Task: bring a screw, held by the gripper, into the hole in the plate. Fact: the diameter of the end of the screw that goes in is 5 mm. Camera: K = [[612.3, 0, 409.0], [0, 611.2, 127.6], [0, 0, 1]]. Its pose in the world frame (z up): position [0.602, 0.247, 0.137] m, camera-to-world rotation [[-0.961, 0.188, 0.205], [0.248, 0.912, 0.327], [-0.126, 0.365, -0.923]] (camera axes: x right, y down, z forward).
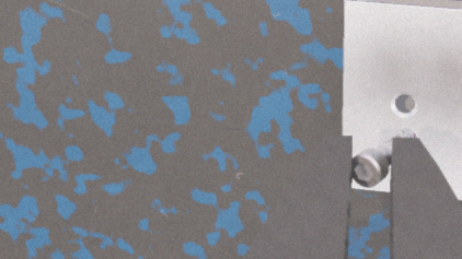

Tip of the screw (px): x=409, y=137
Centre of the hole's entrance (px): x=404, y=105
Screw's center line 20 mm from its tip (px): x=369, y=167
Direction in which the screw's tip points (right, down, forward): [0.43, -0.31, 0.85]

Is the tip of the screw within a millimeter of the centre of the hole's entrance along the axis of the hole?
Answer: No
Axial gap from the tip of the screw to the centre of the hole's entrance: 23.8 mm
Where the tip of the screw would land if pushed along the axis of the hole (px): x=420, y=105
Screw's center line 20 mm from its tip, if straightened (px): x=397, y=172

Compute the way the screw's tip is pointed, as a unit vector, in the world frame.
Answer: [-0.30, 0.10, -0.95]

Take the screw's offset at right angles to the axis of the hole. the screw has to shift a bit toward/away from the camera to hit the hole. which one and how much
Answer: away, 1.6 mm

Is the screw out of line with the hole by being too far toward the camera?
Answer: Yes

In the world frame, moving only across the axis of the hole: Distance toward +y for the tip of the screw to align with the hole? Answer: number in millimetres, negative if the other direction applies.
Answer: -0.9

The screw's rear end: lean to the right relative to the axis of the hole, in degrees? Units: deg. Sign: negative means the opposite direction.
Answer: -17.6

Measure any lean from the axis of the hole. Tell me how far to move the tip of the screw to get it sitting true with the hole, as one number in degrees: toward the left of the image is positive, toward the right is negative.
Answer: 17.6°

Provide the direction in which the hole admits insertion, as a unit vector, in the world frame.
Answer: [0.00, 0.00, -1.00]

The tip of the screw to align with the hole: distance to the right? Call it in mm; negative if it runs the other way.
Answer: -4.2

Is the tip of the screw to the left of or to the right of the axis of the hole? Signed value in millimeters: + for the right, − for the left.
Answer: 4.2
